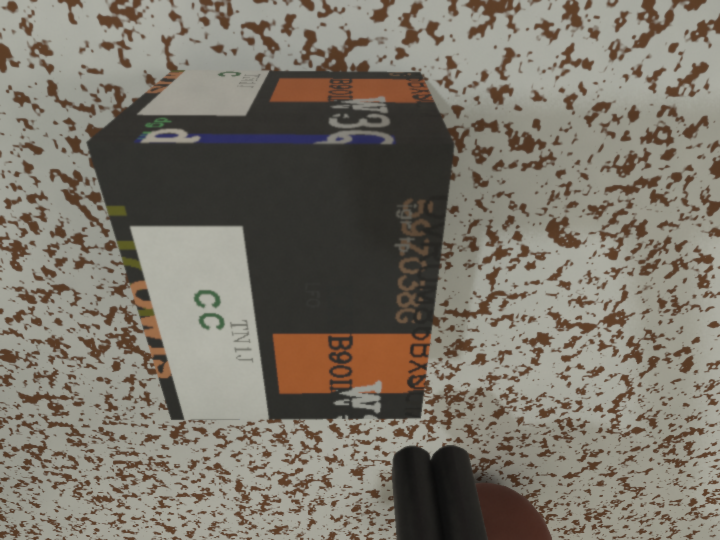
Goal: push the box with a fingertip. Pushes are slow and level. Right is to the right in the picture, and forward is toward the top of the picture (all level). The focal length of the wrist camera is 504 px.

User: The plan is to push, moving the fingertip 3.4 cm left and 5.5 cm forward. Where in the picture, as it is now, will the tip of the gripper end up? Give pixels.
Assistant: [283, 297]

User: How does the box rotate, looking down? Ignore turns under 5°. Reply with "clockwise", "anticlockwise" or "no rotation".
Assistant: no rotation
